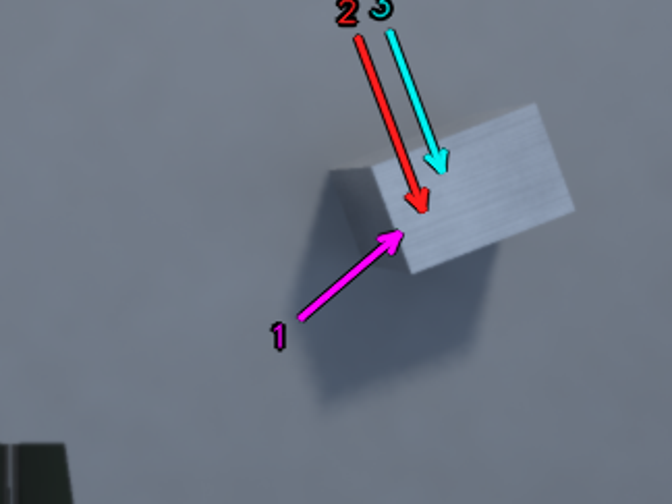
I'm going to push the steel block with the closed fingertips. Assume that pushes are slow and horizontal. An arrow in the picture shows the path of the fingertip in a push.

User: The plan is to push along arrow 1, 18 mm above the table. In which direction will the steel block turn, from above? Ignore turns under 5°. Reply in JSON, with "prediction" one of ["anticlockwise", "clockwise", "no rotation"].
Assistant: {"prediction": "no rotation"}
